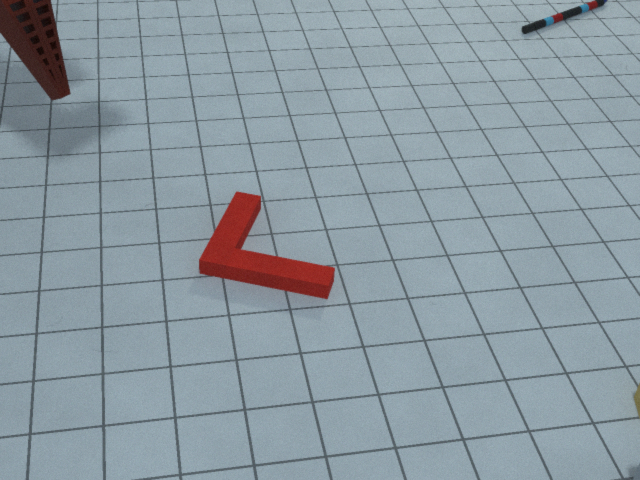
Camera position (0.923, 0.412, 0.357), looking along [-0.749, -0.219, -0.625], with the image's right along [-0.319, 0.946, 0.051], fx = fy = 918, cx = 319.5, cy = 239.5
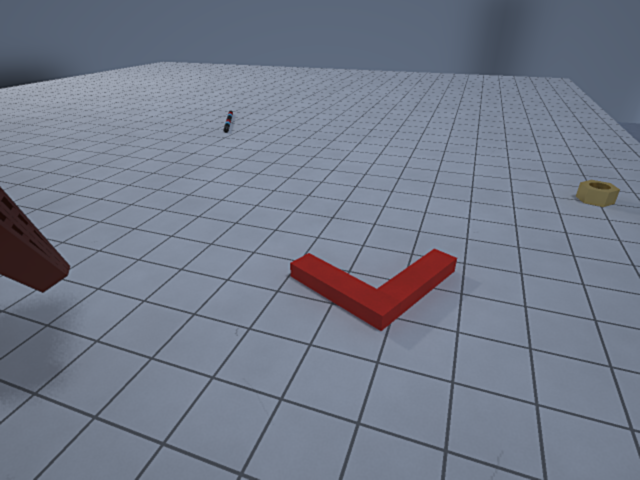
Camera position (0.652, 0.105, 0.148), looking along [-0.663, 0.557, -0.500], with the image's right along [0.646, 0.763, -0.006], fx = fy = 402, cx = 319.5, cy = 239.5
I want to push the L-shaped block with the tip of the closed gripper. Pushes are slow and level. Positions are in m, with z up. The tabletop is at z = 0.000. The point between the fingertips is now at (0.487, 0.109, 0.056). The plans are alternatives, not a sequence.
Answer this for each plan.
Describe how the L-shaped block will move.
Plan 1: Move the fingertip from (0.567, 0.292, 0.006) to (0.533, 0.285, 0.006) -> It slides, and turns counterclockwise by about 20° (seen from above).
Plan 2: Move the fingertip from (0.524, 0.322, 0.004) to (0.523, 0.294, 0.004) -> It slides along with almost no turn.
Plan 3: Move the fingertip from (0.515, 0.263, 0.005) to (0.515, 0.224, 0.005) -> It slides, and turns counterclockwise by about 15° (seen from above).
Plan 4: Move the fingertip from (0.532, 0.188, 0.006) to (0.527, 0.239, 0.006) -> It slides along with almost no turn.
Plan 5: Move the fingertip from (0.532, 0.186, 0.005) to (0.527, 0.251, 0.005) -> It slides along with almost no turn.
